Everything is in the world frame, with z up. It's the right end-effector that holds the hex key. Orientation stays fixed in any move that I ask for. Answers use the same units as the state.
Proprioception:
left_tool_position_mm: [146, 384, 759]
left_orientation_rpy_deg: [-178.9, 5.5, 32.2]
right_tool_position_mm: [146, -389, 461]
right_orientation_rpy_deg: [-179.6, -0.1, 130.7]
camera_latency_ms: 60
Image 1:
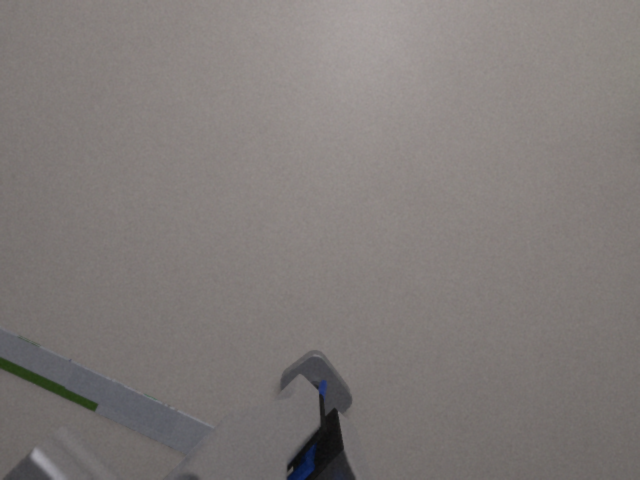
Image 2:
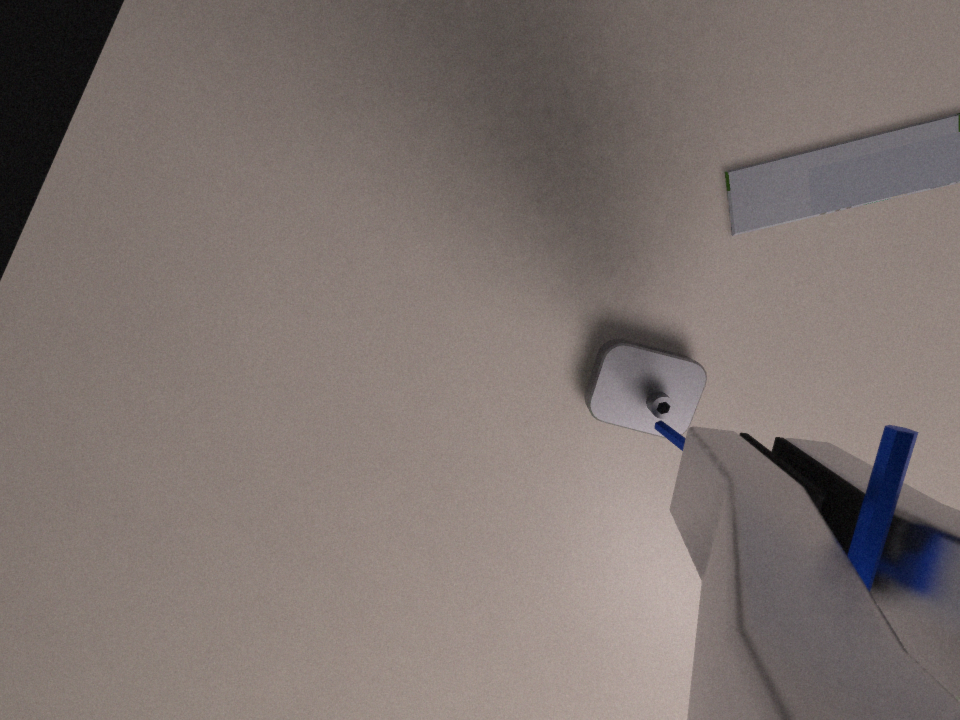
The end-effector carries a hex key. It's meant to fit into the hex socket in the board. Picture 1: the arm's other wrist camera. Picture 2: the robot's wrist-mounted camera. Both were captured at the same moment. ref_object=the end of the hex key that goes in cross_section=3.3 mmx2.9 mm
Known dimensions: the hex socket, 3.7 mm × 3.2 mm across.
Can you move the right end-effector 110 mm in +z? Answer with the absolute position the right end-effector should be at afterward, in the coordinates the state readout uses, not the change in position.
[146, -389, 571]
